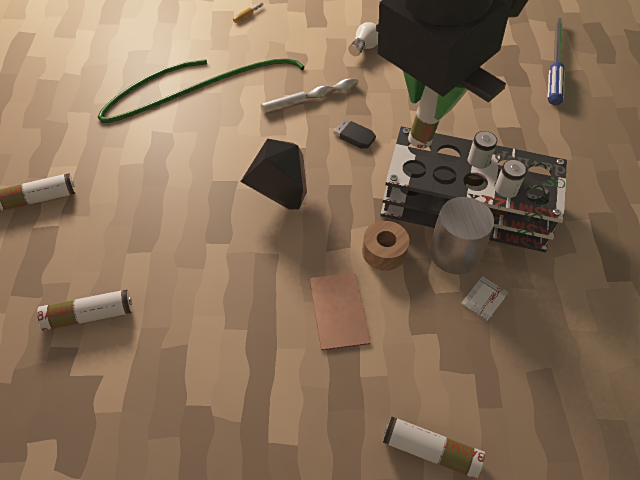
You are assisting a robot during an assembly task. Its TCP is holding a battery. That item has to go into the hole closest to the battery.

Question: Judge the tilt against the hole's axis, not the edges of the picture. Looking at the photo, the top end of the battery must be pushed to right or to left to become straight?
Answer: left
